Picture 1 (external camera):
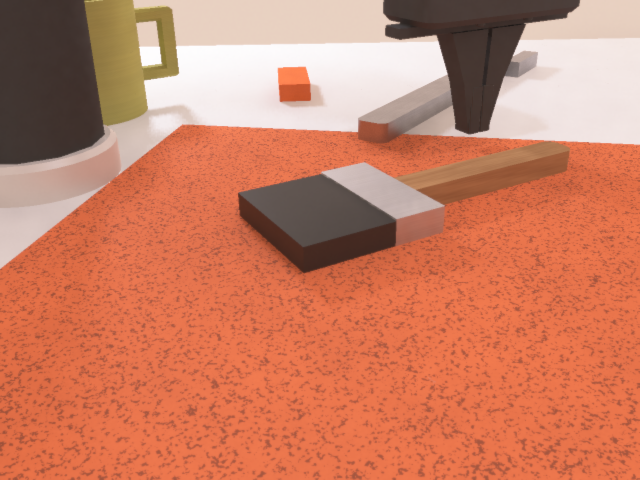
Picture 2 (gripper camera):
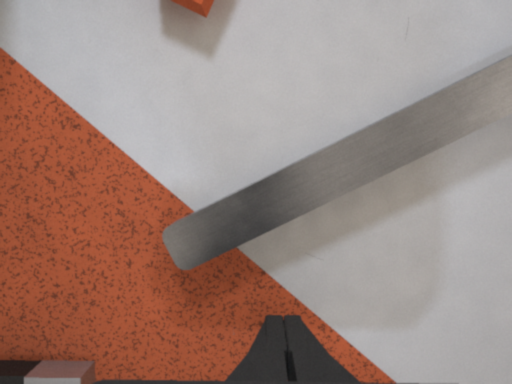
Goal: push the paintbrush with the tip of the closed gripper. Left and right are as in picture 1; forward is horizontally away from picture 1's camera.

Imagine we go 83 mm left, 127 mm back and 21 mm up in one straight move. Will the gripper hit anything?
No.
